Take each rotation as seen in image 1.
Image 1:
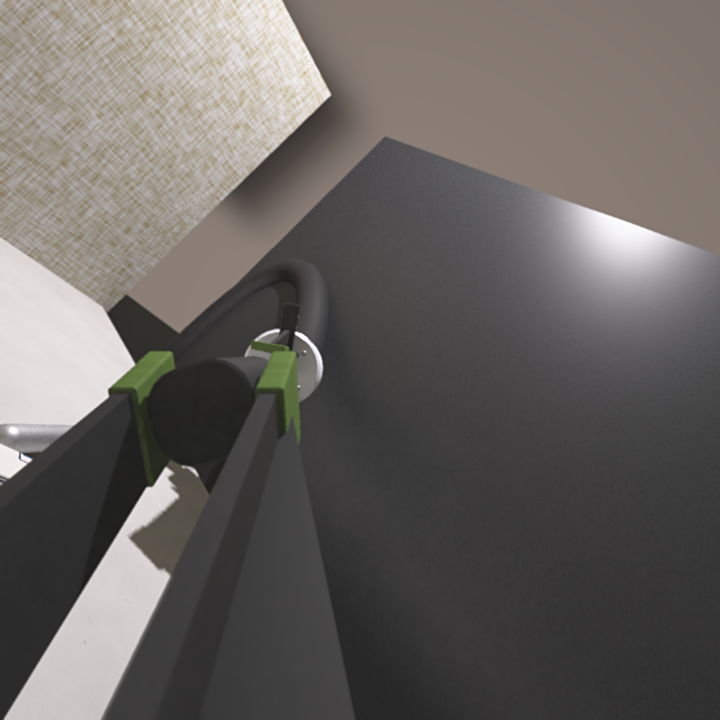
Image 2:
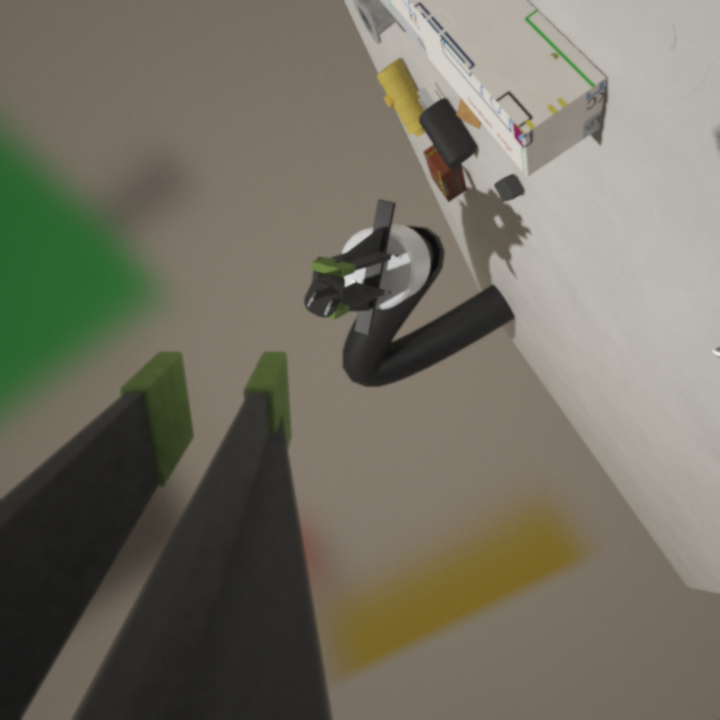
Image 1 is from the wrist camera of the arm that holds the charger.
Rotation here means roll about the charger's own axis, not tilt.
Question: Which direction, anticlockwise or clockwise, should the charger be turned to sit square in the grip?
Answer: Clockwise
